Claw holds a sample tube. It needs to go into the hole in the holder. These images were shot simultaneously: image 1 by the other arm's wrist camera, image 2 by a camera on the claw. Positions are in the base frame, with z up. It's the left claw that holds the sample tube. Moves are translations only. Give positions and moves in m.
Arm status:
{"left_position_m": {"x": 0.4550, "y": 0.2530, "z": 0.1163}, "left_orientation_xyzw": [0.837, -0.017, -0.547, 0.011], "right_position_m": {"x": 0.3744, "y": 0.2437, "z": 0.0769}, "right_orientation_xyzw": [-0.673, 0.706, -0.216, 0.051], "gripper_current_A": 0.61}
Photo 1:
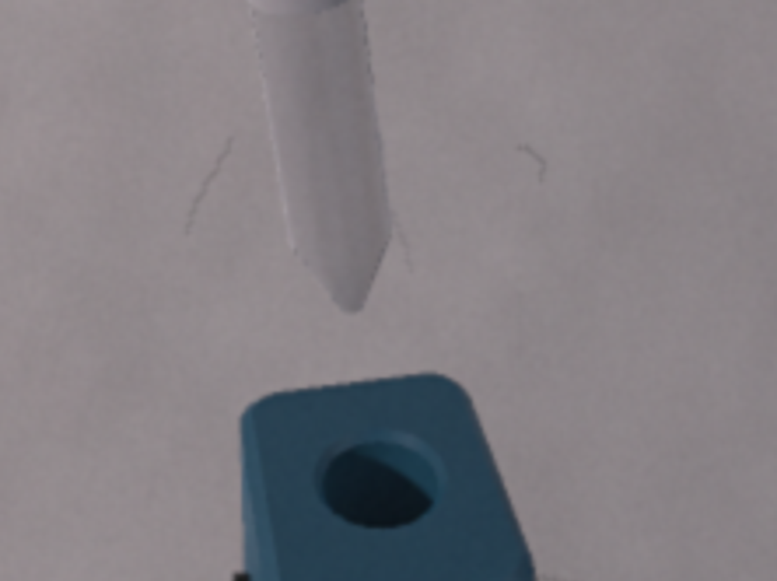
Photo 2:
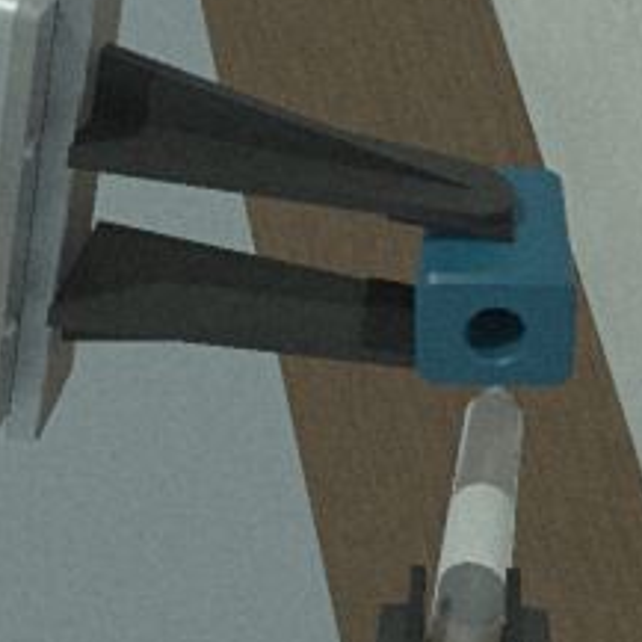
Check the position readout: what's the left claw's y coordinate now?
0.2530 m

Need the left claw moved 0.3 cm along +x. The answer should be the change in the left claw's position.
{"x": 0.0030, "y": 0.0000, "z": 0.0000}
